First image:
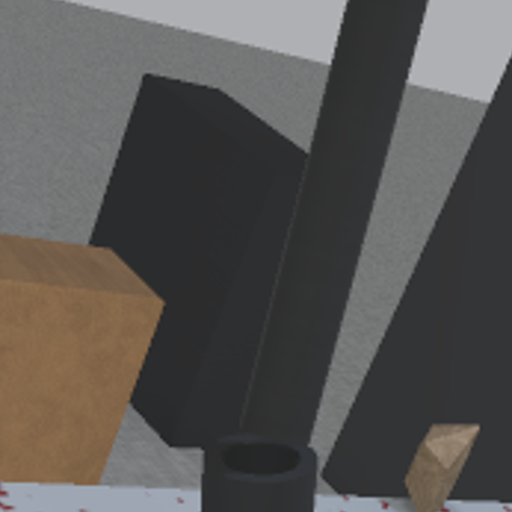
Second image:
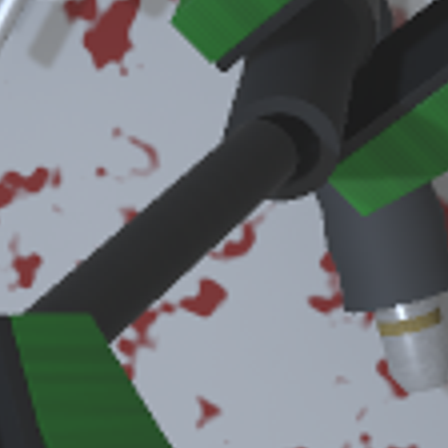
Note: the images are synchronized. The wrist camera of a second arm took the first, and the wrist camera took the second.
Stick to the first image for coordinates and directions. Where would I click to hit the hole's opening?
(260, 457)

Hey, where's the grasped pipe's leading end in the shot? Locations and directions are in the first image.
(274, 435)

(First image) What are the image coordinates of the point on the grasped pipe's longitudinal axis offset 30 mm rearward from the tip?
(364, 90)

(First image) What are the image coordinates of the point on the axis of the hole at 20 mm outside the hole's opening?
(273, 239)

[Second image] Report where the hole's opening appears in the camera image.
(279, 149)

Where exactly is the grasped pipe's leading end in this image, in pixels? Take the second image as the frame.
(263, 153)

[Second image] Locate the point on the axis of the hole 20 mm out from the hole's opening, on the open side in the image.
(255, 250)

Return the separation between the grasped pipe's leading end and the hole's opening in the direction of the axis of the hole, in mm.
2 mm

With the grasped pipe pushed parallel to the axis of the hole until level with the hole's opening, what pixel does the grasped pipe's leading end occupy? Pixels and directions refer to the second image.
(265, 144)

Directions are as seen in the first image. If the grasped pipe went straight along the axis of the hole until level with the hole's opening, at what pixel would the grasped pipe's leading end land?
(273, 454)

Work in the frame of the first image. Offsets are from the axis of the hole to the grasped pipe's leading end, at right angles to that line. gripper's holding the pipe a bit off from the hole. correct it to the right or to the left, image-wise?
to the left

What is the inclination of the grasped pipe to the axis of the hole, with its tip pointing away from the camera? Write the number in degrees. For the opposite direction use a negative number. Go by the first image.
-17

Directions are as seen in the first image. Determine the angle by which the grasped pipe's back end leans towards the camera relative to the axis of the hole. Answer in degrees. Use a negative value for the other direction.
-17

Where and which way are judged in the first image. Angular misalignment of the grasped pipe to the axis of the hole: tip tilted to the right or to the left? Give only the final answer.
left

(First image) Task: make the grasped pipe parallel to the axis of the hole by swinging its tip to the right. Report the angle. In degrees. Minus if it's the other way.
11

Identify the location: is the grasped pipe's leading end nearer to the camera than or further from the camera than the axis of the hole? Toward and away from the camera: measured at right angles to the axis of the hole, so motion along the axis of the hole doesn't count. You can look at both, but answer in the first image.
further

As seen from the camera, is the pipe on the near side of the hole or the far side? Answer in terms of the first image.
far

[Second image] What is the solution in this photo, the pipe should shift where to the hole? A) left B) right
B

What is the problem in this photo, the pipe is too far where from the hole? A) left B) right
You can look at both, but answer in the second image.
A

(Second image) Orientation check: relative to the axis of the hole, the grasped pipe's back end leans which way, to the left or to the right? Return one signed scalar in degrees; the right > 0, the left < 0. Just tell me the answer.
-19

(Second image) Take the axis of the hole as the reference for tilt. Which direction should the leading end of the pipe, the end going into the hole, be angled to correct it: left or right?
left
